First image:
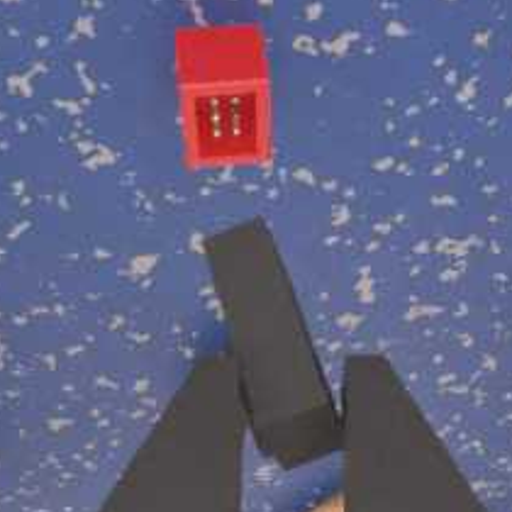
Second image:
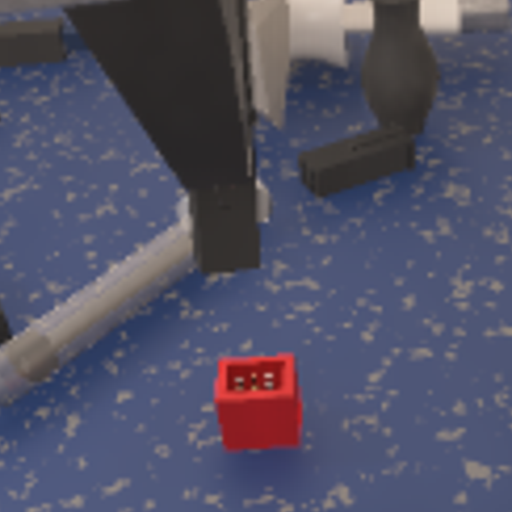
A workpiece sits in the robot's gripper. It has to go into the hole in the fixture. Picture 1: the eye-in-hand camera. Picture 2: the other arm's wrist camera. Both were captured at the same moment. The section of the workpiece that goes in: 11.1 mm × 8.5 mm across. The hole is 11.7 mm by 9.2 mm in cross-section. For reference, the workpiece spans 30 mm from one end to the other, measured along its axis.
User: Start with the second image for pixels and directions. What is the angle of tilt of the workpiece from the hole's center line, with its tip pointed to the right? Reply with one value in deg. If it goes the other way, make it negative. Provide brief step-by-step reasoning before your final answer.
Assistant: Tip at (227, 263)
10 mm back along its center line: (223, 213)
If it were straight, that would be at (218, 217)
The difference has a component of 5.4 px to the right
At about 5.53 px/mm, that's 5.4 / 5.53 = 1.0 mm
Its back end leans asin(1.0 / 10) = 6° that way, so its tip points to the left
Answer: -6

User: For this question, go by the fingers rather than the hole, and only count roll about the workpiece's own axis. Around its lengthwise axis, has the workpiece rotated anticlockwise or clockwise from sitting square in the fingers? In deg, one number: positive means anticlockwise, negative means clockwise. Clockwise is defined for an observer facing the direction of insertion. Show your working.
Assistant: Across its tip, its midline runs from (197, 267) to (255, 259)
Square in the fingers, that would run from (197, 263) to (256, 262)
So it's rolled about 16° anticlockwise
Answer: 16

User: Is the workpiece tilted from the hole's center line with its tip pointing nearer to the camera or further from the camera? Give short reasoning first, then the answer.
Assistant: If it were straight, the workpiece would be seen about 56° from end-on
It's seen about 65° from end-on
Its back end leans 65 - 56 = 9° further from the camera, so its tip points nearer to the camera
Answer: Nearer

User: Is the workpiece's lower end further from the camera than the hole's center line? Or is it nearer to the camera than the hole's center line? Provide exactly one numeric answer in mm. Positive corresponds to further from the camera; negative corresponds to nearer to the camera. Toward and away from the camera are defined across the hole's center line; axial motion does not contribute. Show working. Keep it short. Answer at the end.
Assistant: The second image: tip at (227, 263), hole at (255, 376)
The first image: tip at (243, 250), hole at (226, 126)
Let g be the gap along the axis, d the offset away from the second image's camera, and s the offset to the right in the second image
s ≈ -1.6 mm
In the second image it looks 21.7 mm out along the axis: 0.78 g + 0.63 d = 21.7
In the first image it looks 0.2 mm across the axis (right is positive): 0.99 d + 0.11 s = 0.2
Solving: g = 27.5 mm, d = 0.4 mm
Answer: 0.4

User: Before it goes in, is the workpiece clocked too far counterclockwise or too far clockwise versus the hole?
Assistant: counterclockwise

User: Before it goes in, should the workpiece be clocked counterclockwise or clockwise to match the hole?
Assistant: clockwise
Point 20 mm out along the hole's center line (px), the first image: (238, 219)
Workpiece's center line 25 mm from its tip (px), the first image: (295, 405)
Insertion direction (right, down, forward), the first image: [-0.12, -0.79, 0.60]
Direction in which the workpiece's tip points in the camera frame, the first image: [-0.27, -0.81, 0.52]
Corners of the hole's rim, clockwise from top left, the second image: (227, 364), (284, 360), (283, 388), (225, 393)
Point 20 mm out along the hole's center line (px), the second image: (241, 296)
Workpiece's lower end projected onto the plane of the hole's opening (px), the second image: (247, 376)
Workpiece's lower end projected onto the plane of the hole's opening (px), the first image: (227, 117)

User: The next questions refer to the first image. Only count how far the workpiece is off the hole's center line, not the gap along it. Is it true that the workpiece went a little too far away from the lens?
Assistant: No

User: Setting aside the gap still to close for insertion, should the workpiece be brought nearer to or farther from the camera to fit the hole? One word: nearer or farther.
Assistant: farther
